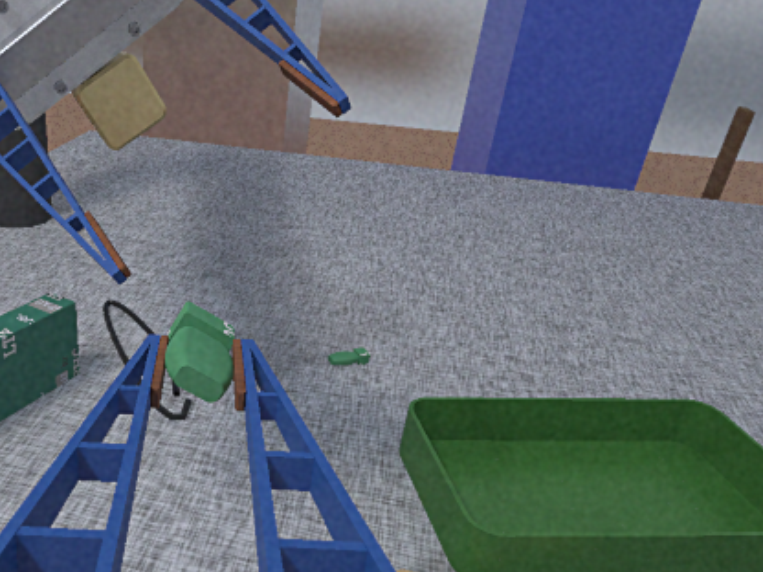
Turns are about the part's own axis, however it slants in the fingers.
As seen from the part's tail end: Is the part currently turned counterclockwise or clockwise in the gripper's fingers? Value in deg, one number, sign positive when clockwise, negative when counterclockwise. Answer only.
28.1

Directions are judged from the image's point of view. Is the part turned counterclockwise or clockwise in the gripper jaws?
clockwise

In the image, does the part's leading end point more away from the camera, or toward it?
away
